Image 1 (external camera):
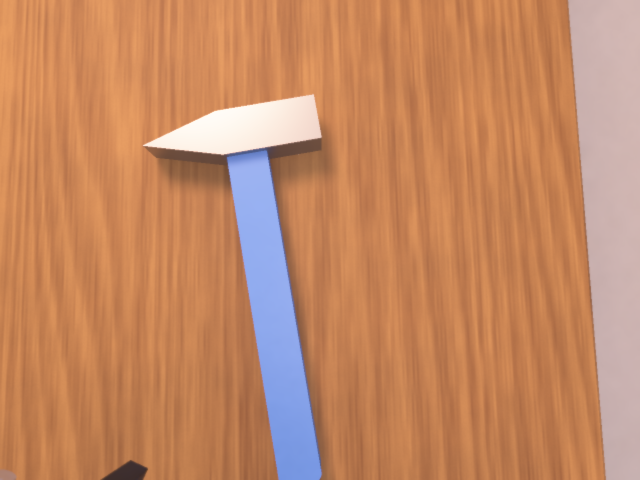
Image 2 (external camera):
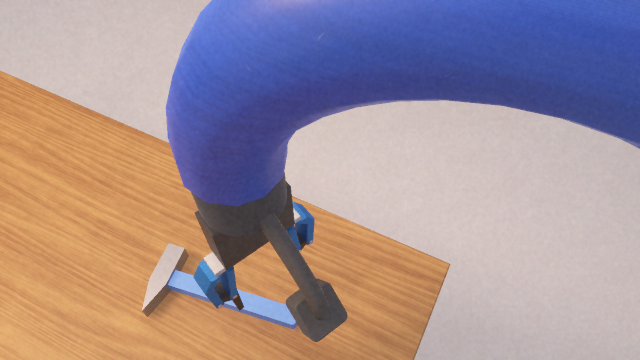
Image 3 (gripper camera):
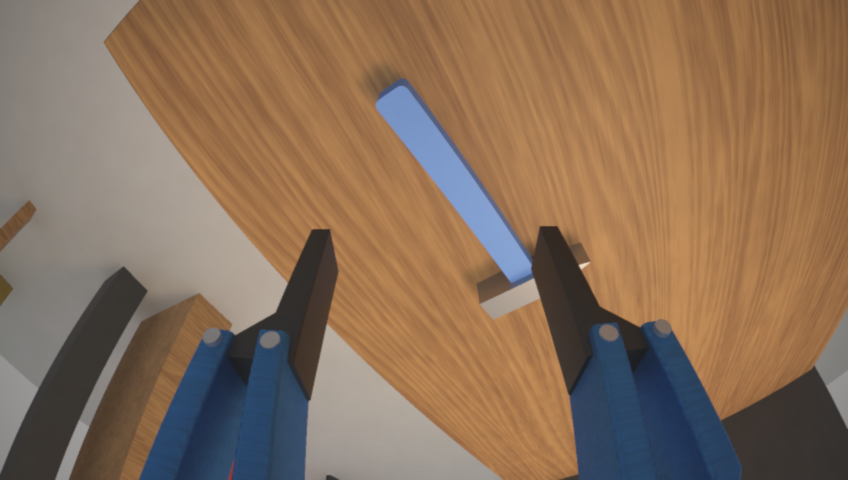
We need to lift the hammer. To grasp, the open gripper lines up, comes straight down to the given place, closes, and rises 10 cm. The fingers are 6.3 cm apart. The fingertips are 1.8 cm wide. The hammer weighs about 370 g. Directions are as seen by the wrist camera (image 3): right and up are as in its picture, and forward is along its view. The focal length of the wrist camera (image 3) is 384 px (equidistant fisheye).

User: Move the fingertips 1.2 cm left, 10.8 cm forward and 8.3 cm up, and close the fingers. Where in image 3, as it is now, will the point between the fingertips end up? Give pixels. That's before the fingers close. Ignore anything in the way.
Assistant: [409, 108]

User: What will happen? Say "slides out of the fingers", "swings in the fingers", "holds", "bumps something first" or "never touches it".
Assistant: swings in the fingers

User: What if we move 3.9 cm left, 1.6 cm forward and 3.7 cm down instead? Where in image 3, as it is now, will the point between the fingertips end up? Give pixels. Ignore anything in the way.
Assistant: [327, 350]

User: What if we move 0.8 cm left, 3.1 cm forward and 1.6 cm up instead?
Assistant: [413, 206]

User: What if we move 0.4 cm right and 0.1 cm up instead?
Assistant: [449, 247]

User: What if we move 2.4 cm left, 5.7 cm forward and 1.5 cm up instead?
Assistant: [378, 215]
